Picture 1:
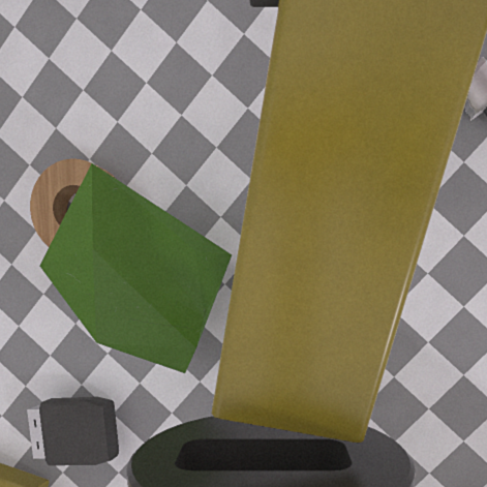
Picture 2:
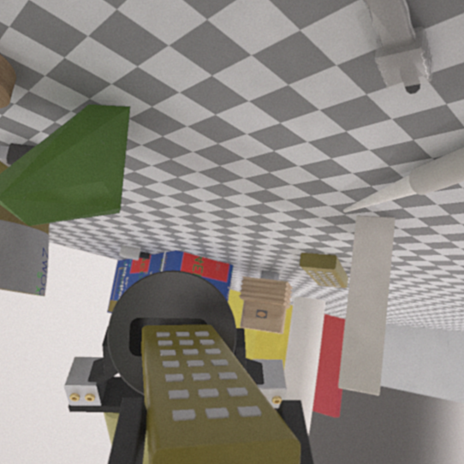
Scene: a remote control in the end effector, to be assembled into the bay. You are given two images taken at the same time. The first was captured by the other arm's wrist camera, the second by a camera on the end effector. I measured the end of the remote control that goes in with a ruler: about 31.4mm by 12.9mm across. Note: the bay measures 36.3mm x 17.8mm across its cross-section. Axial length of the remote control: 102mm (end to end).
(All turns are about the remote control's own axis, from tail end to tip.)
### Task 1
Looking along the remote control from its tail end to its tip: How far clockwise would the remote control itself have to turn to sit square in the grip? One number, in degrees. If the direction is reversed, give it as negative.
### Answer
-1
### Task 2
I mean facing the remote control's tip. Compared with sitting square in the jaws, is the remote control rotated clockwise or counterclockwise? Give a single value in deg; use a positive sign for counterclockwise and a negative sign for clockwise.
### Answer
1
